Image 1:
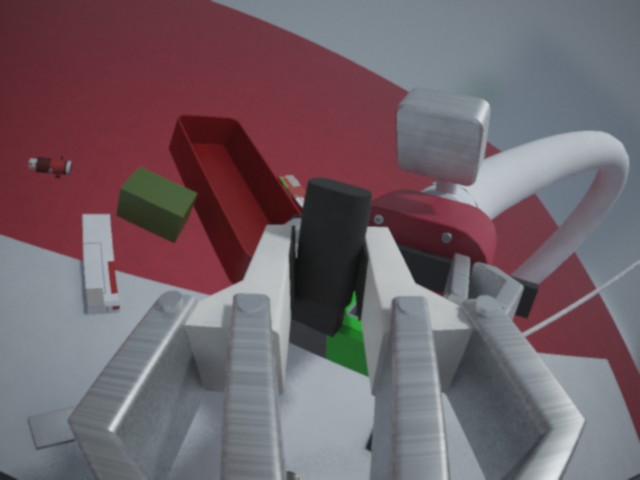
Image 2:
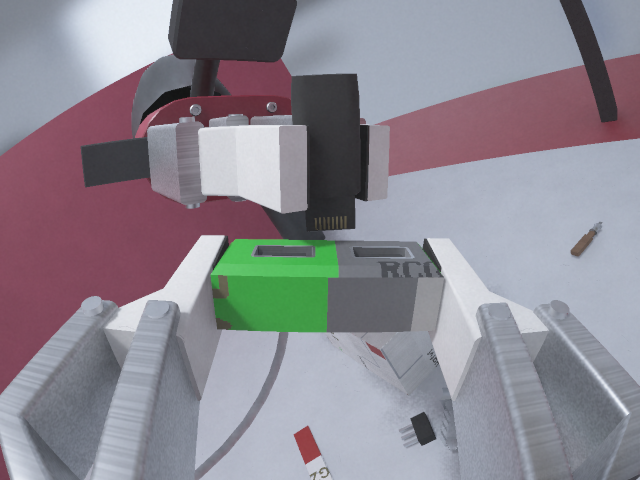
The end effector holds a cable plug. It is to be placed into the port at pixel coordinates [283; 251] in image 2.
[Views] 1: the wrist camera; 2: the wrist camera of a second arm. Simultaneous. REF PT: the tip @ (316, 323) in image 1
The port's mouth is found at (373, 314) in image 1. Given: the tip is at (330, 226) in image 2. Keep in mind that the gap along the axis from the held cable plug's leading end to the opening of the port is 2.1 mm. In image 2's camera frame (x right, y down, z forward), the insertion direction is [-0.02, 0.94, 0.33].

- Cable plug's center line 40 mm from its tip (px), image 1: (339, 186)

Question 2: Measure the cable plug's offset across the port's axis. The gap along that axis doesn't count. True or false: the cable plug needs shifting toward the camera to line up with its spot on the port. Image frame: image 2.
True
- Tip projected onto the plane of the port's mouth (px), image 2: (330, 233)

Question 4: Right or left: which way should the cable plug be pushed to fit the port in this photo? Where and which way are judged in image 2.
It should be pushed to the left.
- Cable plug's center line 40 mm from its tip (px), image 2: (324, 74)
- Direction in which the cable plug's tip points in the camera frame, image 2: [0.04, 0.88, 0.46]
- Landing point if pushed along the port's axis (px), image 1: (316, 329)

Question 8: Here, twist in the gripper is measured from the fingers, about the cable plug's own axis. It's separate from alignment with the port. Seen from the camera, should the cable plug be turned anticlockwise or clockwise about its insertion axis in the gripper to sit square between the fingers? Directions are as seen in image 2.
Anticlockwise

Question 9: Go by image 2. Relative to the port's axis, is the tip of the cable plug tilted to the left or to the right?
Right

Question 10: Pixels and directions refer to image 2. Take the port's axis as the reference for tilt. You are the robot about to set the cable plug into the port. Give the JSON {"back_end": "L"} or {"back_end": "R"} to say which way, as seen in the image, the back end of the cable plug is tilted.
{"back_end": "L"}
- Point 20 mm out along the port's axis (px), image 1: (380, 259)

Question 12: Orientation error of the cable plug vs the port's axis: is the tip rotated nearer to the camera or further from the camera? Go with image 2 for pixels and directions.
Further

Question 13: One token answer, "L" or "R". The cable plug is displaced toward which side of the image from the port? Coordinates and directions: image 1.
L

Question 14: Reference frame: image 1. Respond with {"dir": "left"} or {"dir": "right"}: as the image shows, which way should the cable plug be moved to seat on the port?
{"dir": "right"}
